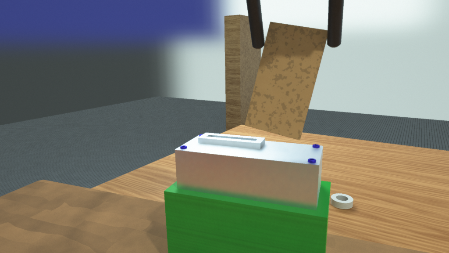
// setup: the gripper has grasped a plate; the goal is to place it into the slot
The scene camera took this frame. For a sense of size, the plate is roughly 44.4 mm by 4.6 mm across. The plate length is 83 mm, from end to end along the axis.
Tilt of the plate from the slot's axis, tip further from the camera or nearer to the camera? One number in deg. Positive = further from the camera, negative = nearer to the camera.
-9
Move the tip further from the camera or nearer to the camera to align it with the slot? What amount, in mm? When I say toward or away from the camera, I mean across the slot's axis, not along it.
Can't tell exactly from this view: probably between 17 mm further and 30 mm further. A closer look or another angle would help.
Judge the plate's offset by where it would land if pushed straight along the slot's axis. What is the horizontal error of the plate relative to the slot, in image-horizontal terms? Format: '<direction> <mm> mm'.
right 34 mm
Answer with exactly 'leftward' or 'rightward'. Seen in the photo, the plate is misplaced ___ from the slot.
rightward
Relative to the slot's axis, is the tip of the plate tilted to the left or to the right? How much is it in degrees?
14° left
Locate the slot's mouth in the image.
(231, 137)
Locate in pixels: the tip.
(271, 132)
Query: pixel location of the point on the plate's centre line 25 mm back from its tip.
(279, 101)
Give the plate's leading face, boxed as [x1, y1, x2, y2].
[244, 125, 300, 140]
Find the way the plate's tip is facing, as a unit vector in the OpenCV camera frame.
[-0.23, 0.97, 0.10]
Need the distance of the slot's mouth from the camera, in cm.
27.2 cm
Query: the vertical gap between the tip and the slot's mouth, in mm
12
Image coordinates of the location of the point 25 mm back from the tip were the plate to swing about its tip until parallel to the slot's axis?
(272, 101)
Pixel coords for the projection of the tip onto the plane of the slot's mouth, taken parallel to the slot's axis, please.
(271, 147)
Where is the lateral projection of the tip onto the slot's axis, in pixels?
(231, 124)
